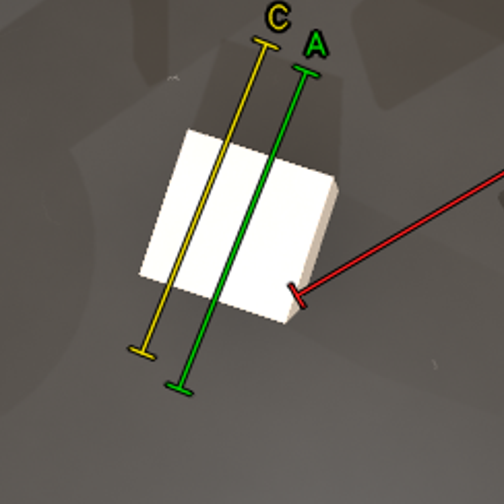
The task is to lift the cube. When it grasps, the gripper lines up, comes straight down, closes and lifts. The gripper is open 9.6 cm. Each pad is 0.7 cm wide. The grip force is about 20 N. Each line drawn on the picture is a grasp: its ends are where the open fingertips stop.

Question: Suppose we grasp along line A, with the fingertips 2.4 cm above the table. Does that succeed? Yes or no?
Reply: Yes
